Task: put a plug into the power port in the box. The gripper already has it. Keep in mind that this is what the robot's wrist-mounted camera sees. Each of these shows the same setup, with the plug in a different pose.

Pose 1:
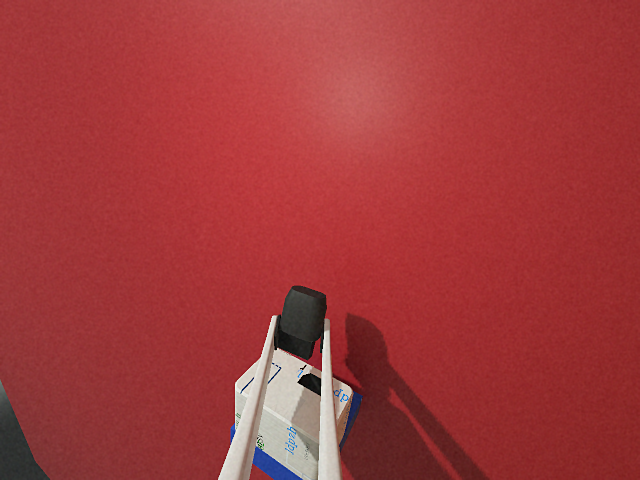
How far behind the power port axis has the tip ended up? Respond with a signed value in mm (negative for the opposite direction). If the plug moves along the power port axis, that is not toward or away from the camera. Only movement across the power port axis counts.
+6.5
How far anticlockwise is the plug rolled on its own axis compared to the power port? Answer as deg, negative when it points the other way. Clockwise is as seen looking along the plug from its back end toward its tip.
+5

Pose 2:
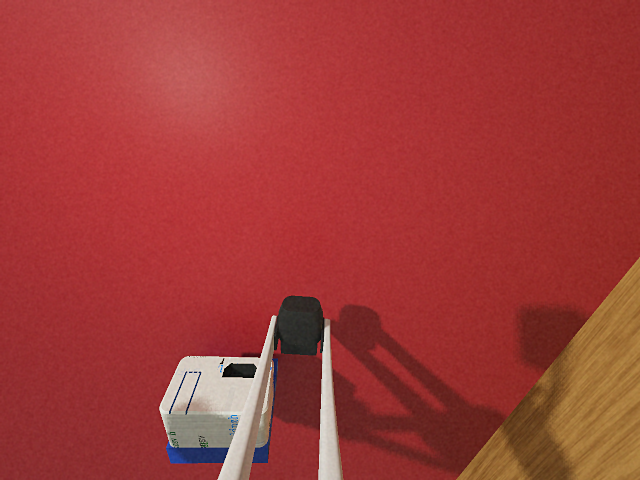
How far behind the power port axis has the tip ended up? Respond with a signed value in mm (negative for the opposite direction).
-6.1
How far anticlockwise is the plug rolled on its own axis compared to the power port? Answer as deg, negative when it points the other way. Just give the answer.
-3

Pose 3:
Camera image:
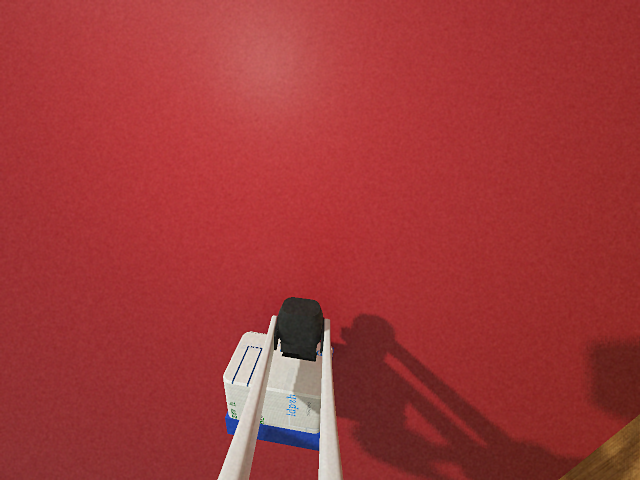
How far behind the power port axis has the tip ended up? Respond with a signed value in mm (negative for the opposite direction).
-3.1
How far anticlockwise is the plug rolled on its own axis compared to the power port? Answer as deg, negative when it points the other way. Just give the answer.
+3

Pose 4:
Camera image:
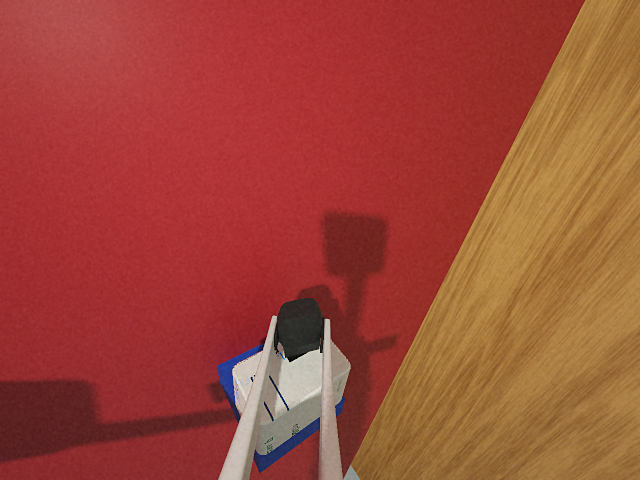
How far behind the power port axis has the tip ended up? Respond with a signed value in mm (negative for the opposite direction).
-0.1
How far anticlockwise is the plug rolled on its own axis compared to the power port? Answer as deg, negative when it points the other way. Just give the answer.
-19

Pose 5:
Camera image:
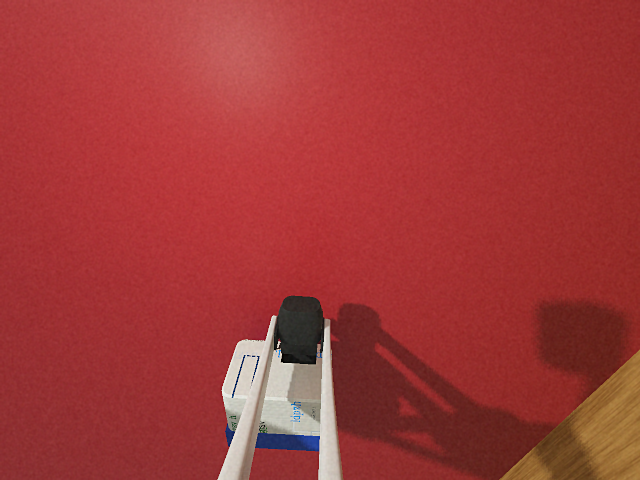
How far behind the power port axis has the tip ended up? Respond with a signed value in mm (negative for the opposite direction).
0.0
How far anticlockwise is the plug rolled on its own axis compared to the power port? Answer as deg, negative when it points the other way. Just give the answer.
0

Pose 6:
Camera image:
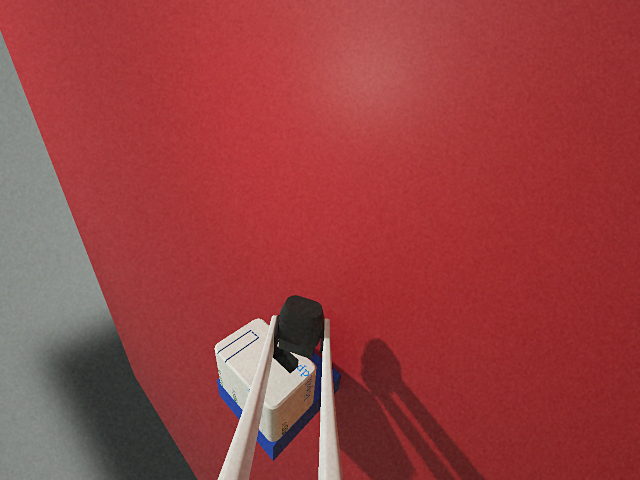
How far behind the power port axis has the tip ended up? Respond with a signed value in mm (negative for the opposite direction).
-3.0
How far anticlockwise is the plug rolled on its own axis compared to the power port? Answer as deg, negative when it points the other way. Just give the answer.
+26

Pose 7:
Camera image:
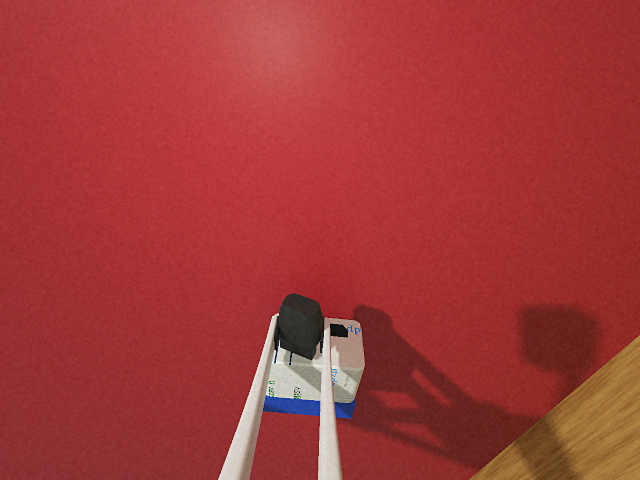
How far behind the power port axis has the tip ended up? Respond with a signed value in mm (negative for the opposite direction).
-17.0
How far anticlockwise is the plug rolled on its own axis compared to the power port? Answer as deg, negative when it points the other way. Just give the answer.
-21

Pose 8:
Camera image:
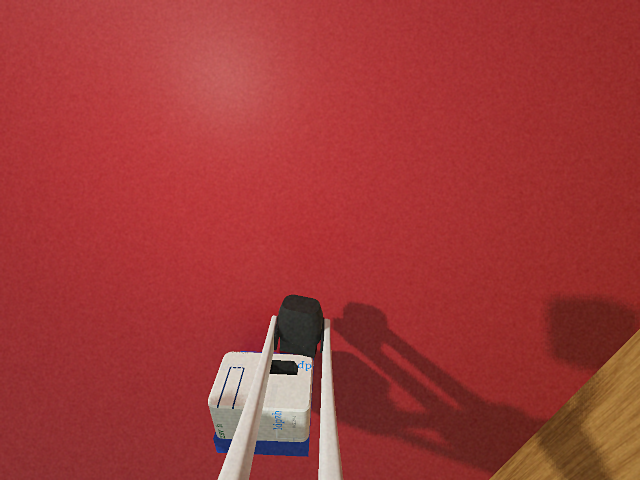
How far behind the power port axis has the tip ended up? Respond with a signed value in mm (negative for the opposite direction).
-4.4
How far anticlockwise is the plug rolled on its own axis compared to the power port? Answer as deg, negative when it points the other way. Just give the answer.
-11
